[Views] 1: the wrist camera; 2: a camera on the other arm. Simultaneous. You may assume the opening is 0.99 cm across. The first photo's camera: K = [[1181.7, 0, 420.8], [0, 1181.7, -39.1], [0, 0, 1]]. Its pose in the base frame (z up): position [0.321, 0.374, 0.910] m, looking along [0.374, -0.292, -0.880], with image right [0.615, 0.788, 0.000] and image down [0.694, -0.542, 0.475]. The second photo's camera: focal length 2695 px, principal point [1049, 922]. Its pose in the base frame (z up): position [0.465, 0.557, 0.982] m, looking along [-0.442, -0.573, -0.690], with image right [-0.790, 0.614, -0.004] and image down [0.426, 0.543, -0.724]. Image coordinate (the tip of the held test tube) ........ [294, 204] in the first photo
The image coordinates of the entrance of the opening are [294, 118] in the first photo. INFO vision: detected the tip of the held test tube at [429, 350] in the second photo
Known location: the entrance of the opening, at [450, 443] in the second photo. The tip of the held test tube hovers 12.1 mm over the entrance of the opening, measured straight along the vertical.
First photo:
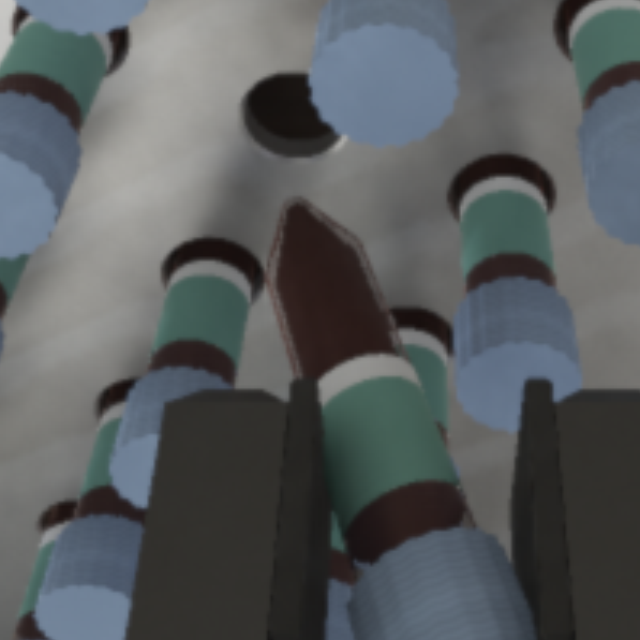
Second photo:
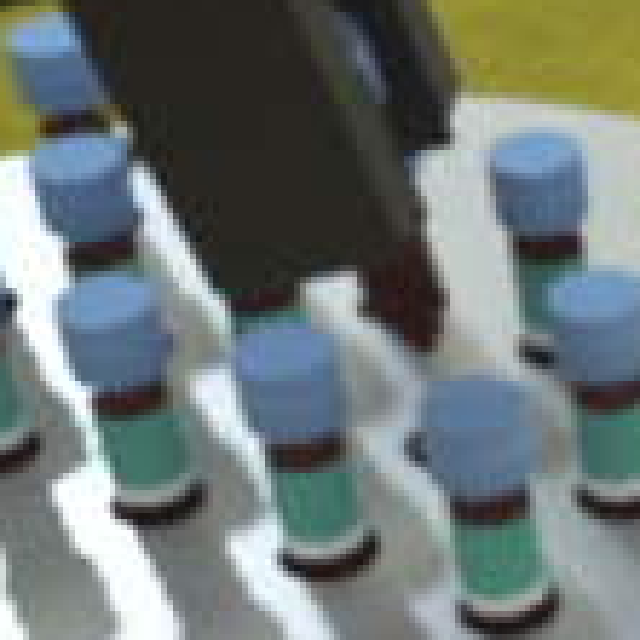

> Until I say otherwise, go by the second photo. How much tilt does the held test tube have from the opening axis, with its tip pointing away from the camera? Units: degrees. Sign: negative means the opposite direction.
17
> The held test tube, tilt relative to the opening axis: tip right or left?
Right
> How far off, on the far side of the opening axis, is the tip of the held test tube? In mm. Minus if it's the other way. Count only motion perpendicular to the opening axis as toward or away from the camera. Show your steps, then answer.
The second photo: tip at [429, 350], opening at [450, 443]
The first photo: tip at [294, 204], opening at [294, 118]
Let g be the gap along the axis, d the offset away from the second photo's camera, and s the offset to the right in the second photo
s ≈ -0.4 mm
In the second photo it looks 9.7 mm out along the axis: 0.84 g + 0.54 d = 9.7
In the first photo it looks 1.1 mm across the axis (right is positive): -0.9 d - 0.43 s = 1.1
Solving: g = 12.2 mm, d = -1.0 mm
Answer: -1.0
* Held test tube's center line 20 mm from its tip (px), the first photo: [359, 391]
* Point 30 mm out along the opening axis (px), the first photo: [255, 366]
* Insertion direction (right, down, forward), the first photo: [0.00, -0.47, 0.88]
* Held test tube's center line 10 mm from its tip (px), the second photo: [402, 285]
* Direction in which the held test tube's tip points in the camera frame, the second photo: [0.06, 0.46, 0.88]
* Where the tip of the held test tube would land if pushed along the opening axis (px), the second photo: [447, 448]
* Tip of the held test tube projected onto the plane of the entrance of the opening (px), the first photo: [306, 120]
